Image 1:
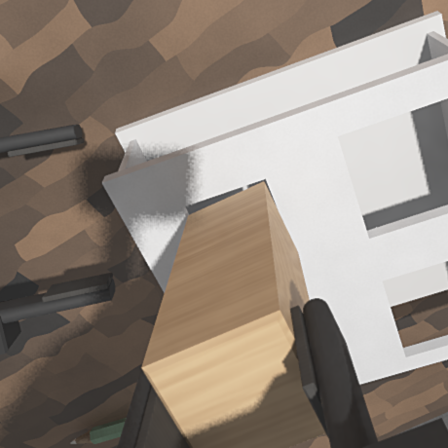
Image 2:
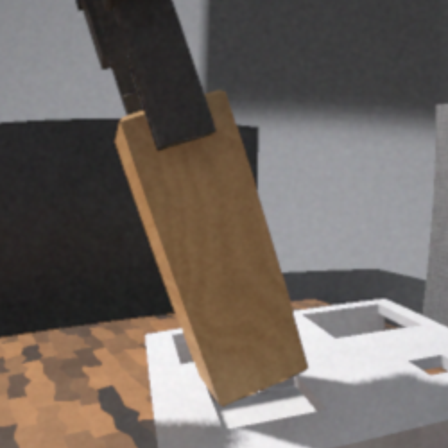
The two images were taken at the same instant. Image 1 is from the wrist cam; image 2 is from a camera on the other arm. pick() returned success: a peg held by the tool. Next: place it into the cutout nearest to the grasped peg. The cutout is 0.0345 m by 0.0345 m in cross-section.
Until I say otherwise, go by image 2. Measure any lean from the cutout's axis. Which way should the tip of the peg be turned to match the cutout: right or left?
Left

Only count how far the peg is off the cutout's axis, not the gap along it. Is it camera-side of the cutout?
No.

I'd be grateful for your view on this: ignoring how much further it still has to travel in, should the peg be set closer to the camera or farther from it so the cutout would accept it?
closer

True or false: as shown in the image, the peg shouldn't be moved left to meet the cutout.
True

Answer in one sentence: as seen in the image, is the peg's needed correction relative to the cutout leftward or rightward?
Its needed correction is rightward.

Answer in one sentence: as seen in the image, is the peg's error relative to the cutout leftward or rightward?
Its error is leftward.

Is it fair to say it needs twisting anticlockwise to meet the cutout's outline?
No

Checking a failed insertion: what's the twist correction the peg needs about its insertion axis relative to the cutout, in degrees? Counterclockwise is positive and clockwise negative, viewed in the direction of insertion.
-5°
